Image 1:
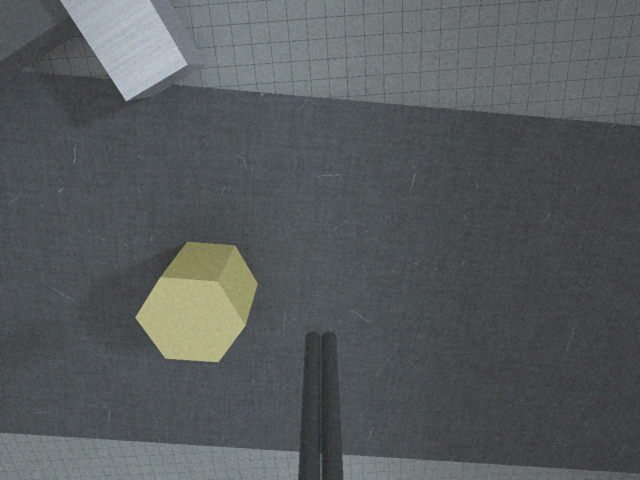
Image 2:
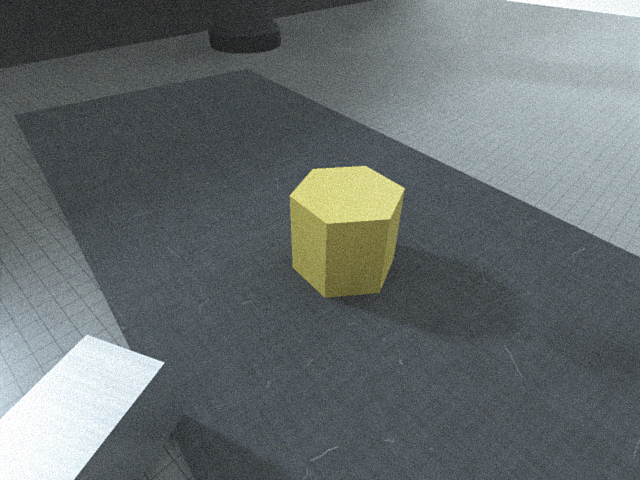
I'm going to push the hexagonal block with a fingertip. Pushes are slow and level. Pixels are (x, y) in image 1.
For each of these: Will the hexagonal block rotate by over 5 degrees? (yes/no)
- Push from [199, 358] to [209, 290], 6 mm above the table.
no
